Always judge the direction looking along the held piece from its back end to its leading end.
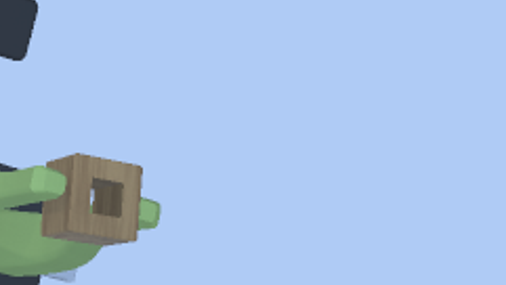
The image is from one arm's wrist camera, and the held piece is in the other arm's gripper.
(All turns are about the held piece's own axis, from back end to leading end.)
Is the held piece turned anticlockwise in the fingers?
no
